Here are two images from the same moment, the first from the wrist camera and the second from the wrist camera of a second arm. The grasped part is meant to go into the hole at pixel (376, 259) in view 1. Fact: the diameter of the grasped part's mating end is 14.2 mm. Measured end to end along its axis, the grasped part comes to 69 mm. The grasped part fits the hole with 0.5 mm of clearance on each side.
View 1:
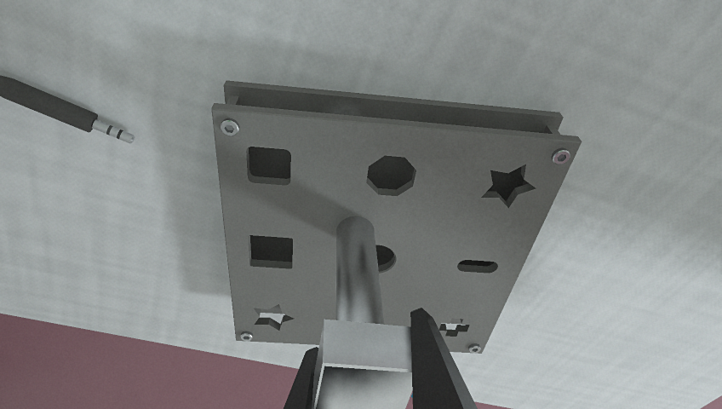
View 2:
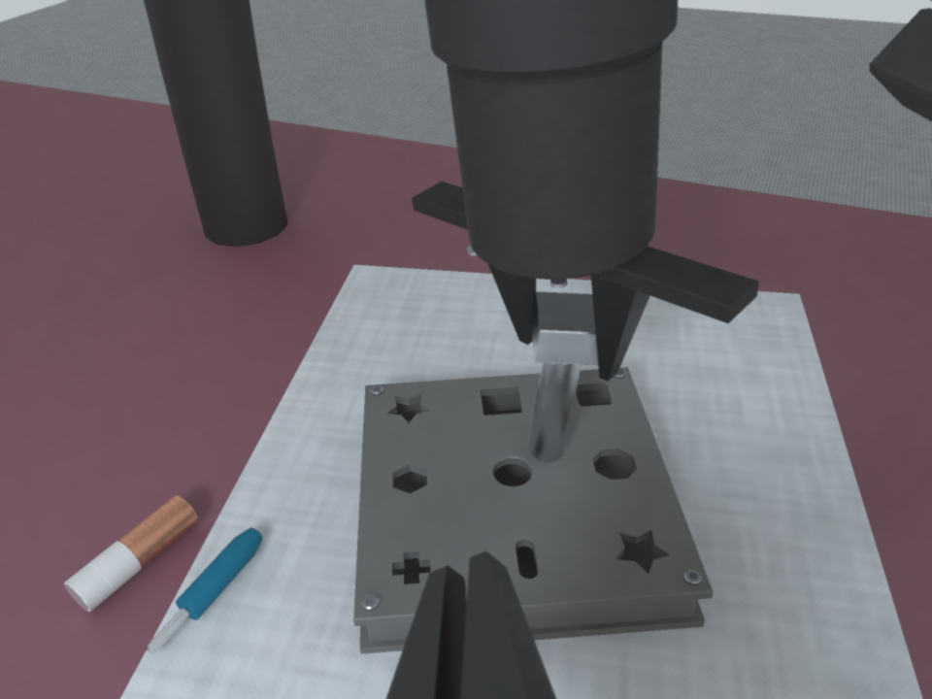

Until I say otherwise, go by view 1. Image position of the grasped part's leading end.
(355, 231)
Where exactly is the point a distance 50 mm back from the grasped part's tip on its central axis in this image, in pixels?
(360, 338)
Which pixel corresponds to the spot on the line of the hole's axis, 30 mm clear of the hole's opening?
(379, 321)
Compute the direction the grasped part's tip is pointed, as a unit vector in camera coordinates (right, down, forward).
[-0.04, -0.55, 0.83]
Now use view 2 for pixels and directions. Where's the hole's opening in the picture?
(512, 471)
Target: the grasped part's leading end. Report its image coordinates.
(546, 449)
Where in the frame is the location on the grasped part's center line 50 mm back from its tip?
(563, 353)
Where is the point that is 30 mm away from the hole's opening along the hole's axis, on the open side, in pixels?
(513, 415)
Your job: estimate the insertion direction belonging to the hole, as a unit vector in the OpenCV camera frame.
[0.04, 0.78, 0.62]
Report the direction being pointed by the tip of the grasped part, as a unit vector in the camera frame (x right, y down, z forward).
[-0.05, 0.77, 0.63]
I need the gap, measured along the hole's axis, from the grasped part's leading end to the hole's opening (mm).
1 mm
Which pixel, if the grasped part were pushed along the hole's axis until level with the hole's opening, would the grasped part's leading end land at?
(546, 450)
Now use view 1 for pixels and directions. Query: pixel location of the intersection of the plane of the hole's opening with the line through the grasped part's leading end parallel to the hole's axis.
(355, 230)
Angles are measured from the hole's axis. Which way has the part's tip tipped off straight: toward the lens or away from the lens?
Away from the lens, by 5°.
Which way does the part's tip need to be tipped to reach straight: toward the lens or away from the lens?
Toward the lens, by 5°.
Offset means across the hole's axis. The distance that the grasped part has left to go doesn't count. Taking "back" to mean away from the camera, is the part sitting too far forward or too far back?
too far forward
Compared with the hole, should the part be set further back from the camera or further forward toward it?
Further back
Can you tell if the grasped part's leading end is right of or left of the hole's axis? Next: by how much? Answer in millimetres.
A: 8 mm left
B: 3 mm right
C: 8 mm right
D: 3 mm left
A
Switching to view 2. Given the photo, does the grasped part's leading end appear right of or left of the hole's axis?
right
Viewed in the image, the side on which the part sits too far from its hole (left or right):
Right
